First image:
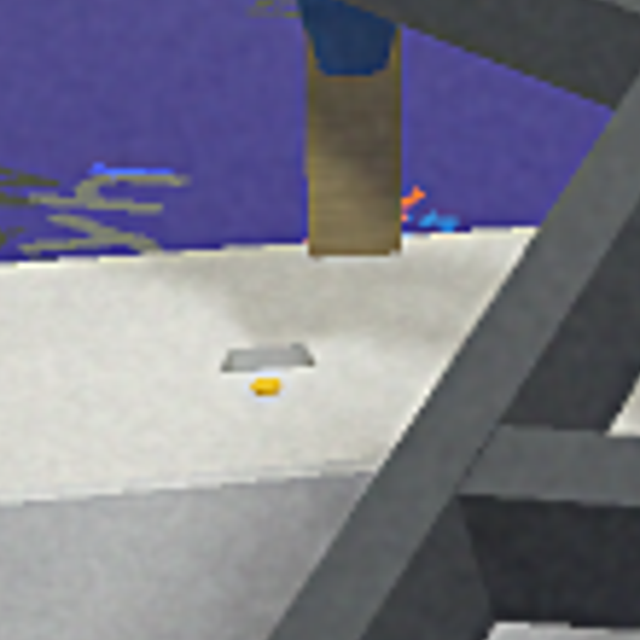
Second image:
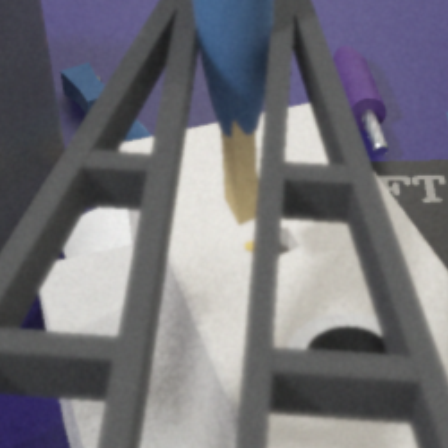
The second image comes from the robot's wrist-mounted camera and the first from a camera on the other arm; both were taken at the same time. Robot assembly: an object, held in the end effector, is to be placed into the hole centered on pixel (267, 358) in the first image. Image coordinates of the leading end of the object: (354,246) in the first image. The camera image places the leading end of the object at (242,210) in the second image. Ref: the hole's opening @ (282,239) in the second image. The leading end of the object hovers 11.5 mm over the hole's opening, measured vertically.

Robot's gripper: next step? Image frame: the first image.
Move the object 6 mm to the left and 7 mm away from the viewer. Then guide it straight in.
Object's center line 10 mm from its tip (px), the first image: (352,108)
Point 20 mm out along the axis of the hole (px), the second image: (277,120)
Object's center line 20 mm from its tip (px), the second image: (236,80)
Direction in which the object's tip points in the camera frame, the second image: [0.05, 0.81, 0.59]
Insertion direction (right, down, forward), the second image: [0.06, 0.83, 0.56]
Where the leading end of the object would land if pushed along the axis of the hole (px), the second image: (246,278)
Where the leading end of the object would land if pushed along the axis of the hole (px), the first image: (363,399)
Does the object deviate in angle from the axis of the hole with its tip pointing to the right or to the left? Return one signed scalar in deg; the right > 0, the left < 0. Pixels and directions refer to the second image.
-1
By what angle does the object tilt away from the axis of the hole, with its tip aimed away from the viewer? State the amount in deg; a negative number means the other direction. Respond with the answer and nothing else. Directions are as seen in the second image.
+2
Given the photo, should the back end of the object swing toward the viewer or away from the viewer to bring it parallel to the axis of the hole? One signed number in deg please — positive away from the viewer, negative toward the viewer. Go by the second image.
+2
